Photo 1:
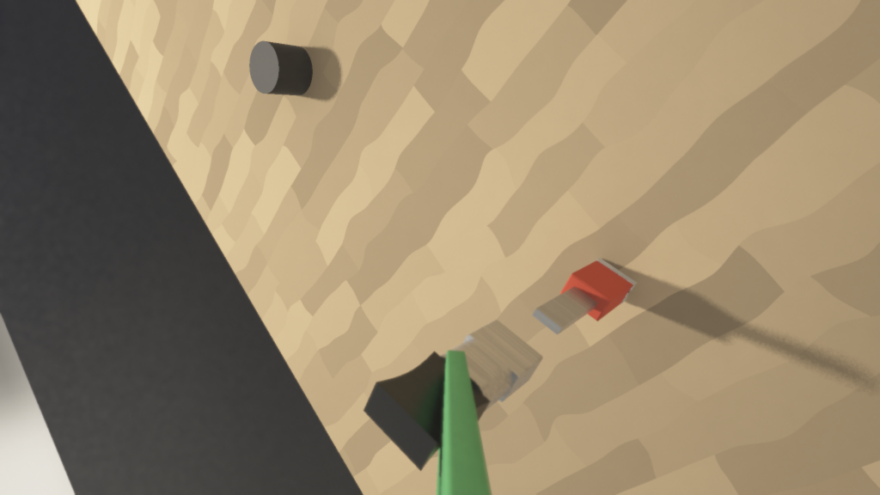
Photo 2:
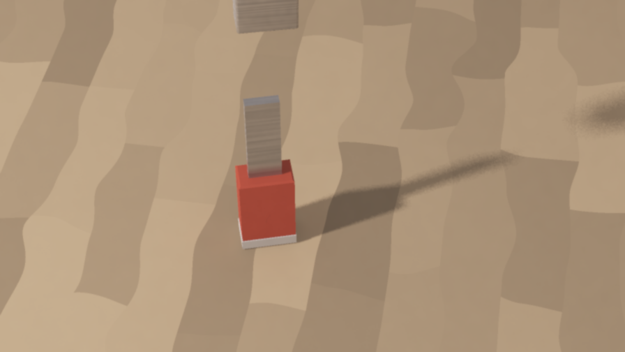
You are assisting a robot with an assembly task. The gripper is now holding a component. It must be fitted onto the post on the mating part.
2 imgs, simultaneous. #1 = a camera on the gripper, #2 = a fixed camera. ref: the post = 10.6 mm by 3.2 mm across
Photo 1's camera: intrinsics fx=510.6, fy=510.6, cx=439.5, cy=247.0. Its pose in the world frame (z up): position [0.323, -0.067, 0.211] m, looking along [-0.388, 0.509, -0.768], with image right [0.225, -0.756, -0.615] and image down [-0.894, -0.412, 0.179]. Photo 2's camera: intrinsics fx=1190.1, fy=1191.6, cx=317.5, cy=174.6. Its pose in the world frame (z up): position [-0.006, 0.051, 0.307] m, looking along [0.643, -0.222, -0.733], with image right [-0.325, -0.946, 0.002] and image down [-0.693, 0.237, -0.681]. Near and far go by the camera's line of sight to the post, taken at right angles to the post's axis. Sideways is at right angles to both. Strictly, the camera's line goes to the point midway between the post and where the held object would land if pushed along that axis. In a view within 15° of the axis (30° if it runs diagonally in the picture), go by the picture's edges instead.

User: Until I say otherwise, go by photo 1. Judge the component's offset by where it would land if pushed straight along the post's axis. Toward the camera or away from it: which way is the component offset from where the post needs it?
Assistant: Toward

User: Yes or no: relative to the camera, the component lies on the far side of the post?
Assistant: No

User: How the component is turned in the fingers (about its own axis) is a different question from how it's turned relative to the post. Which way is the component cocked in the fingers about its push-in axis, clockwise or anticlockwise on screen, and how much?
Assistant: clockwise, 22°

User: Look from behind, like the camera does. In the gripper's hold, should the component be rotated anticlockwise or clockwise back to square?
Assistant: It should be rotated anticlockwise by 22 degrees.

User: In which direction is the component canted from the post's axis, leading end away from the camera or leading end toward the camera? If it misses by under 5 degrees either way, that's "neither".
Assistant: neither

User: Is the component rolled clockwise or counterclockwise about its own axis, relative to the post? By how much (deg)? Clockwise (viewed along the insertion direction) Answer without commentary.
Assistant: 0 degrees

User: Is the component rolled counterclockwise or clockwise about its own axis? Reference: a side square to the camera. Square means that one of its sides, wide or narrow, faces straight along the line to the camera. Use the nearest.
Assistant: counterclockwise
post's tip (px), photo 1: (546, 321)
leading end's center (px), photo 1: (512, 349)
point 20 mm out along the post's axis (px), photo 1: (516, 340)
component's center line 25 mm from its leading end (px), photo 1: (464, 381)
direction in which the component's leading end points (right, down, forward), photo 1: [0.59, -0.16, 0.79]
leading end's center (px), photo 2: (265, 21)
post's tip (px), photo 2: (261, 100)
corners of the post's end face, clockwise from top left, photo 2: (243, 98), (278, 94), (279, 102), (244, 106)
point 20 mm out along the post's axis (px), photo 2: (259, 49)
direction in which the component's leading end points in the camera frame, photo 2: [-0.01, 0.71, 0.71]
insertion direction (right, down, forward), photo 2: [0.00, 0.68, 0.73]
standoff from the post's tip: 0.028 m
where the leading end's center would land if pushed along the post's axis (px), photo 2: (268, 94)
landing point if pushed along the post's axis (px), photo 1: (555, 321)
